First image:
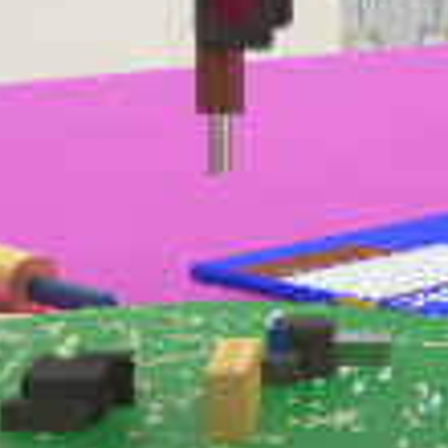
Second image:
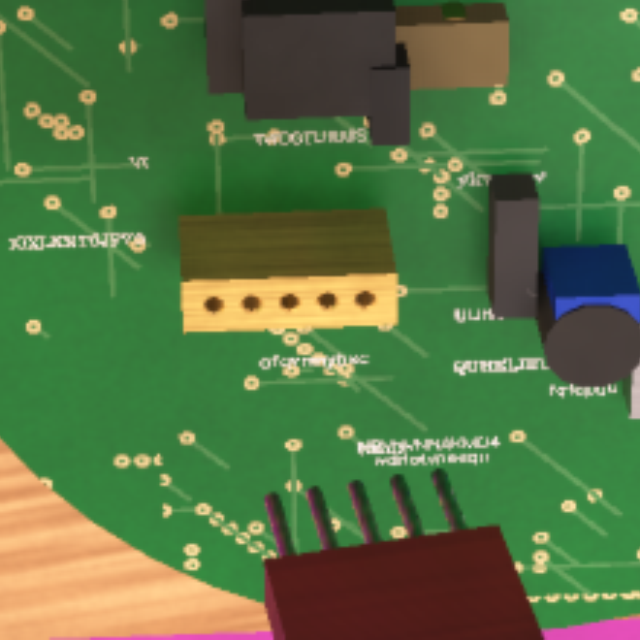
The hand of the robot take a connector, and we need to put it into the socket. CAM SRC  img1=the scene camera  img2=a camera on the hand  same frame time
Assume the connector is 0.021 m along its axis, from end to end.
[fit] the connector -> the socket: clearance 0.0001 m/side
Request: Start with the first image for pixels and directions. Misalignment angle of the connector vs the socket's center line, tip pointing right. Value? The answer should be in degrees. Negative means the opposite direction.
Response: -0.4
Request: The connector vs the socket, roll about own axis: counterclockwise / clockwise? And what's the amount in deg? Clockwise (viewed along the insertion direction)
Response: 0.0°
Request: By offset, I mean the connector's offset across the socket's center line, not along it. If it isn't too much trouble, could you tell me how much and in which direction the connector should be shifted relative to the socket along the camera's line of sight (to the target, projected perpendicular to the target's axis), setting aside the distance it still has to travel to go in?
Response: 2.8 mm toward the camera
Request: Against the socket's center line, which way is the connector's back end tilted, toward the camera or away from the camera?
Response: Away
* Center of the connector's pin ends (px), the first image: [221, 173]
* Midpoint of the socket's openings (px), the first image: [232, 354]
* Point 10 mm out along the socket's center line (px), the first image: [231, 257]
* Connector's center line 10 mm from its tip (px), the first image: [220, 75]
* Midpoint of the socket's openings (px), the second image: [289, 303]
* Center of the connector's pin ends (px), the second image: [355, 486]
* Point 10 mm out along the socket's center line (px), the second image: [300, 408]
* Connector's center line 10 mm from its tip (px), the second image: [398, 615]
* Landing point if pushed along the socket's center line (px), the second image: [329, 286]
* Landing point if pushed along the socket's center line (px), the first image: [223, 348]
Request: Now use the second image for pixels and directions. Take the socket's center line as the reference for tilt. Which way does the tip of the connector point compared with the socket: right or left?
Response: Left
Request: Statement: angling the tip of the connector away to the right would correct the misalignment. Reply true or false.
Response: true
